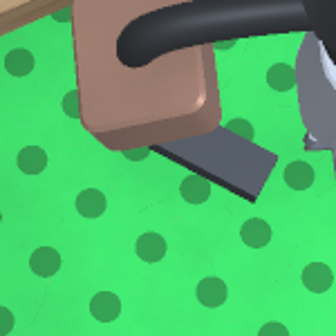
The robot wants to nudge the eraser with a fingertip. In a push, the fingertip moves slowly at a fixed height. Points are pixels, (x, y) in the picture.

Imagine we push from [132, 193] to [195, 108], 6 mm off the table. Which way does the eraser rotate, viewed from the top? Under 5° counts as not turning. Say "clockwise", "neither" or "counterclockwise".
clockwise
